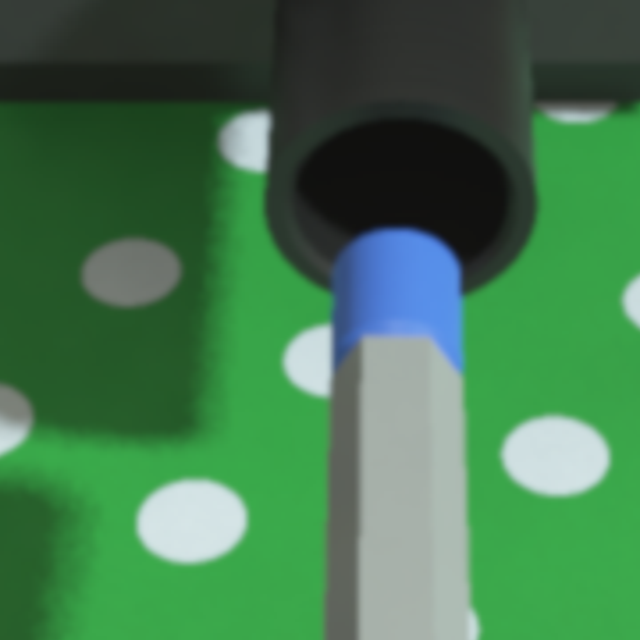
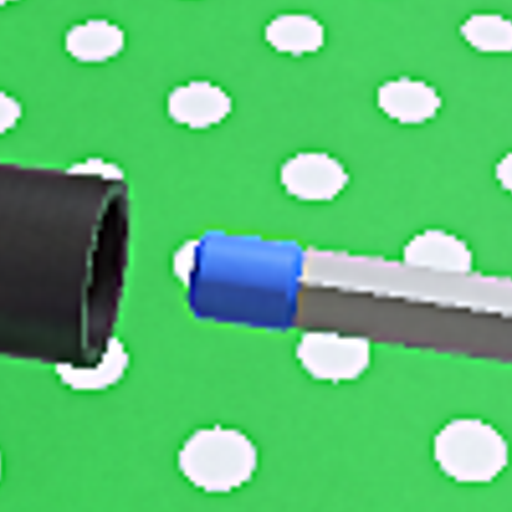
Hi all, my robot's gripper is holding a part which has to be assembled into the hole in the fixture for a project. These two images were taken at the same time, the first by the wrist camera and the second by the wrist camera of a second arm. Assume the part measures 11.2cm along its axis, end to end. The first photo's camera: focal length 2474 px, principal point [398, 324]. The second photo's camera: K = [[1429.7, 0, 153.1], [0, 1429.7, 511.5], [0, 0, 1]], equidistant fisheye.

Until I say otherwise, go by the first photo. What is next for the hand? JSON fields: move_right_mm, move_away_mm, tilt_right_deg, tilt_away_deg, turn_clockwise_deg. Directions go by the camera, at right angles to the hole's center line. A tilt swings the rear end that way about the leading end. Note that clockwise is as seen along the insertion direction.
{"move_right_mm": 0.4, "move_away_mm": 2.6, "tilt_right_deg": 0, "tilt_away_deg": 1, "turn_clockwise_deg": 0}
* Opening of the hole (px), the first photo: [400, 208]
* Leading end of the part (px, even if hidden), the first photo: [395, 269]
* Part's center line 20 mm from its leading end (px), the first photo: [396, 470]
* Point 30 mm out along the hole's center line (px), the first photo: [401, 503]
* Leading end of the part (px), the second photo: [194, 274]
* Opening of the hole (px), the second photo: [107, 274]
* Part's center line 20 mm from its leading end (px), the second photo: [386, 302]
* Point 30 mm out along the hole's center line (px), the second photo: [387, 317]
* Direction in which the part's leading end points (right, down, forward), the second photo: [-0.98, -0.16, 0.15]
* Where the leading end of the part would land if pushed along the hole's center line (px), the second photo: [105, 261]
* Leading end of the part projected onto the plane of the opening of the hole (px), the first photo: [395, 182]
